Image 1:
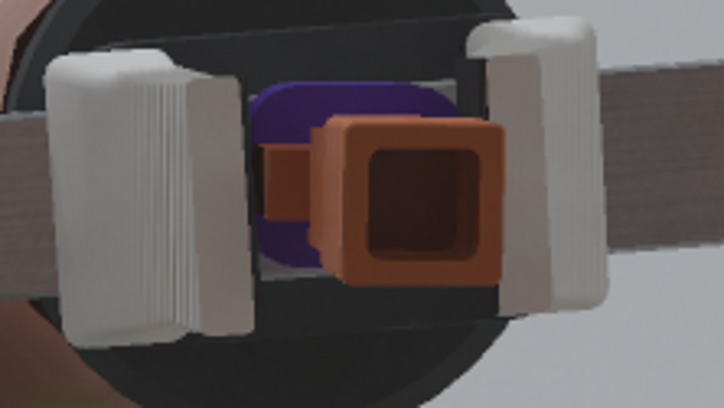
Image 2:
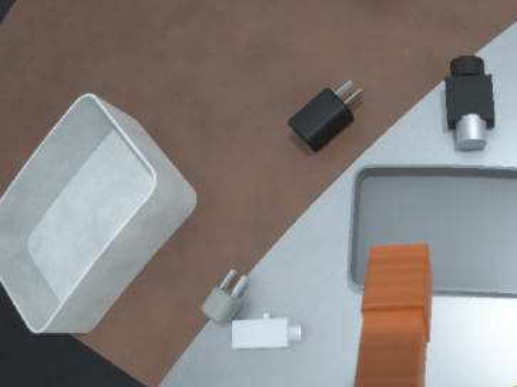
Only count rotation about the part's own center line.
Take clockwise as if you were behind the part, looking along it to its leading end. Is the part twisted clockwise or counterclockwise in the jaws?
Counterclockwise
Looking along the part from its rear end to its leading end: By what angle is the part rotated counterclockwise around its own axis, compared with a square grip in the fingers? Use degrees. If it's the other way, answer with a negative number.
5
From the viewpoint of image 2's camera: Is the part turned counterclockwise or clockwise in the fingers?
Counterclockwise
